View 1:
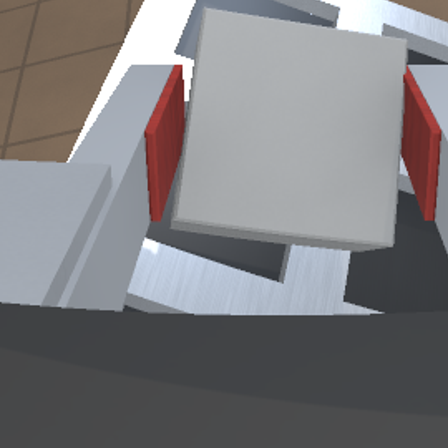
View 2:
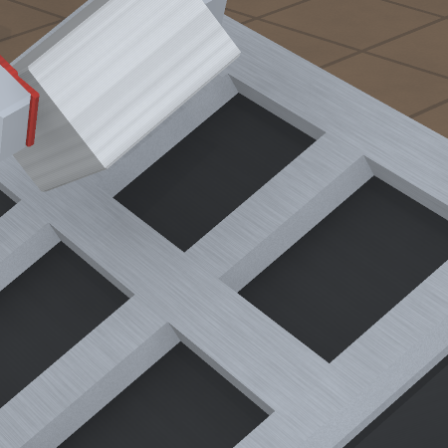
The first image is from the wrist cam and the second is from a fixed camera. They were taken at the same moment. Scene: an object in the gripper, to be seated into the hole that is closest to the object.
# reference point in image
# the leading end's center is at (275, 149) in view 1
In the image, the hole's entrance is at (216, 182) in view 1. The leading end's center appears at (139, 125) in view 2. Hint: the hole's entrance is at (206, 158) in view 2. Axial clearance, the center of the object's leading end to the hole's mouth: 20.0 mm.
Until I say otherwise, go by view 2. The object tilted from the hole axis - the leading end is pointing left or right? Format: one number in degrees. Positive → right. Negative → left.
+6

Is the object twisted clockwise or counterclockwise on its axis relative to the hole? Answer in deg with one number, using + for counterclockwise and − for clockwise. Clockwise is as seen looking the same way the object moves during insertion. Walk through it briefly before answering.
Across its leading end, its midline runs from (75, 180) to (202, 72)
Matched to the hole, that would run from (70, 182) to (208, 70)
So it's rolled about 11° counterclockwise
Answer: +11

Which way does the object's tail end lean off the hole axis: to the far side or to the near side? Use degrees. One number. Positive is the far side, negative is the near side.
+27

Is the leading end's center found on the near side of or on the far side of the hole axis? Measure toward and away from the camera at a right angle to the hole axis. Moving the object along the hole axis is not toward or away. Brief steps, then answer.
View 2: leading end at (139, 125), hole at (206, 158)
View 1: leading end at (275, 149), hole at (216, 182)
Let g be the gap along the axis, d the offset away from view 2's camera, and s the offset to the right in view 2
s ≈ -9.5 mm
In view 2 it looks 14.7 mm out along the axis: 0.81 g + 0.58 d + 0.01 s = 14.7
In view 1 it looks 12.5 mm out along the axis: 0.59 g - 0.8 d + 0.14 s = 12.5
Solving: g = 20.1 mm, d = -2.5 mm
Answer: Near side

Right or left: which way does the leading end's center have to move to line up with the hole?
Right
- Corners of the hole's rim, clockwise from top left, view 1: (157, 90), (312, 144), (283, 283), (104, 223)
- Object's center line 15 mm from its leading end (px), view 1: (286, 137)
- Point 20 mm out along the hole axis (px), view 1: (235, 135)
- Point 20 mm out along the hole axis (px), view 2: (171, 99)
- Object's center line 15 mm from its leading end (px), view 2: (100, 74)
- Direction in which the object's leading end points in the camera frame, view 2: [0.60, 0.78, 0.18]
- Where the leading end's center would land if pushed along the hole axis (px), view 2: (176, 184)
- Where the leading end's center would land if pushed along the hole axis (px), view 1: (253, 194)
